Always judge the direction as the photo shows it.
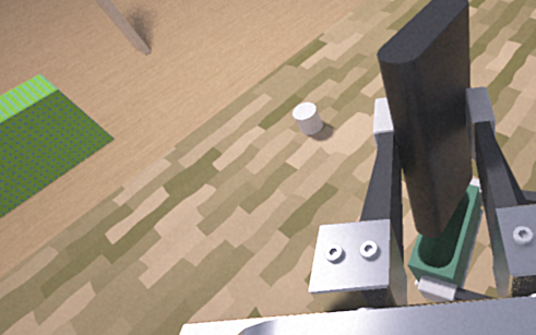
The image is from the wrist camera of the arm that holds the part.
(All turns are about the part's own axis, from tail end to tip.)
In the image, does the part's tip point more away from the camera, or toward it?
away
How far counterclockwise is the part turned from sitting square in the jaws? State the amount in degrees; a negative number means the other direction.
-31.6
